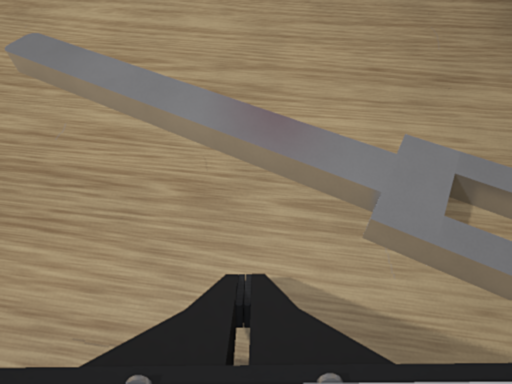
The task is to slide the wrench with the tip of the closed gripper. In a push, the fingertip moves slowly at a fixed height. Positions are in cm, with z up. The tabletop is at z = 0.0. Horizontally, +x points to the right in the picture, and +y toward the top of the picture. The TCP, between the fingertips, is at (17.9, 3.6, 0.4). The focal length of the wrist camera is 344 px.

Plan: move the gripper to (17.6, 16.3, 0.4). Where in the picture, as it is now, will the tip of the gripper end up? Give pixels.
(244, 74)

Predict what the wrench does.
It slides, and turns counterclockwise by about 20° (seen from above).

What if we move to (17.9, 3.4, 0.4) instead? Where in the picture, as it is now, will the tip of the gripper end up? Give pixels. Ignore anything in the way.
(245, 291)

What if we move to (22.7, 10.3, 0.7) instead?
(352, 143)
